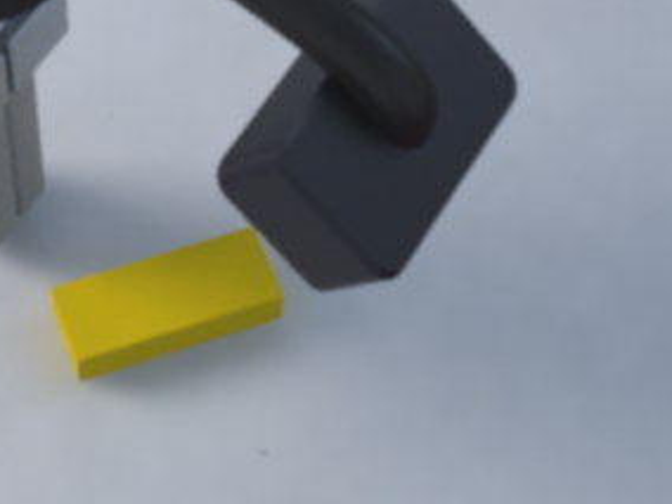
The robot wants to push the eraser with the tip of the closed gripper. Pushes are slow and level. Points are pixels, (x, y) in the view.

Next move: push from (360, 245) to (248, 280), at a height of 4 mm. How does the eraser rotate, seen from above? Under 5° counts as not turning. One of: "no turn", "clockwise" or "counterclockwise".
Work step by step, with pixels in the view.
In the view, it goes mostly left.
The center of mass is at (167, 303).
The push's line passes through the center of mass.
Pushing left, through the center of mass, slides it with almost no turn.
Answer: no turn
